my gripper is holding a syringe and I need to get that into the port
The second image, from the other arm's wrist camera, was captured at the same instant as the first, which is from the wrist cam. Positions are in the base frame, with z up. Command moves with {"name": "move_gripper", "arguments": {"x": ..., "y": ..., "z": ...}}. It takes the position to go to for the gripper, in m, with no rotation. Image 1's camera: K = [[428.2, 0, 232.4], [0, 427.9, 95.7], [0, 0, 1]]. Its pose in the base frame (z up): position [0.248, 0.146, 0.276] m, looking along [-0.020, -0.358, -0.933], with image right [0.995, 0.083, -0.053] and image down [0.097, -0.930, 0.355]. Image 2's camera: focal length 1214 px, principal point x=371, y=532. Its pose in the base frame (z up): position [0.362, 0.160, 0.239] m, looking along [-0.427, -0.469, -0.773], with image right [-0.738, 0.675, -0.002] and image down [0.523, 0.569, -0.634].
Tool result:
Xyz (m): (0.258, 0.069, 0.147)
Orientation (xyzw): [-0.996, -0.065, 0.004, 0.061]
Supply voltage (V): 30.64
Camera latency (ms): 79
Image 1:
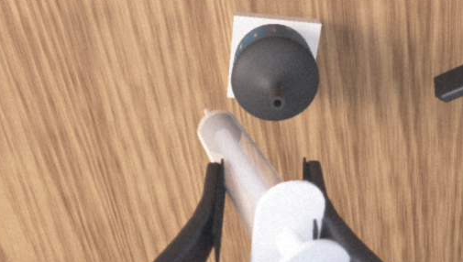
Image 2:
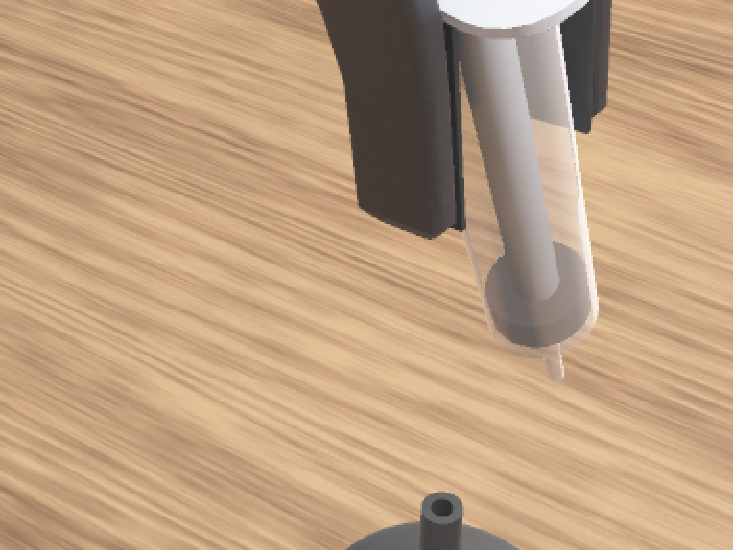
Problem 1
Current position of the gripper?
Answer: (0.258, 0.069, 0.147)

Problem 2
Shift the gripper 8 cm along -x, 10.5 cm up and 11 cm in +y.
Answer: {"name": "move_gripper", "arguments": {"x": 0.178, "y": 0.179, "z": 0.252}}
